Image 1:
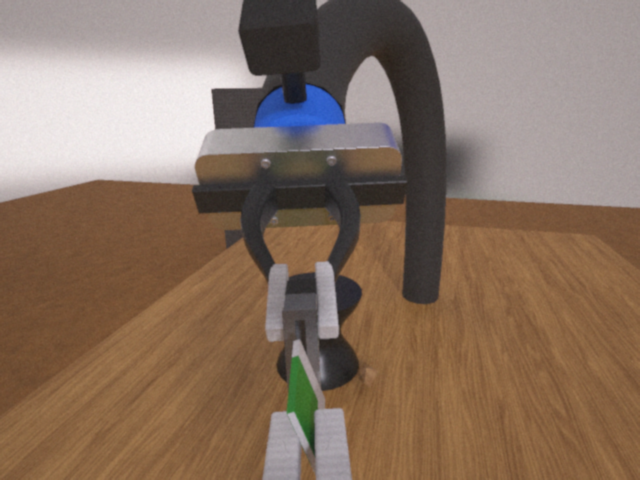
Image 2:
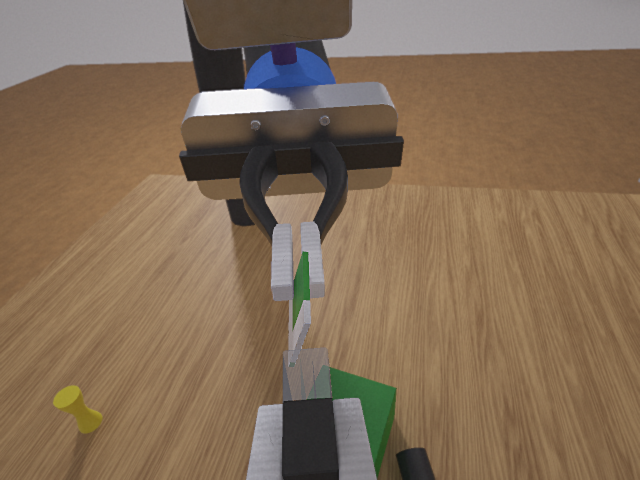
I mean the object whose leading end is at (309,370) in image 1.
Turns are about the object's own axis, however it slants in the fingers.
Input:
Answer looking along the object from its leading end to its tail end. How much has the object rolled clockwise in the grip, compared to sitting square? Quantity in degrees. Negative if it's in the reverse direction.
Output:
17.0
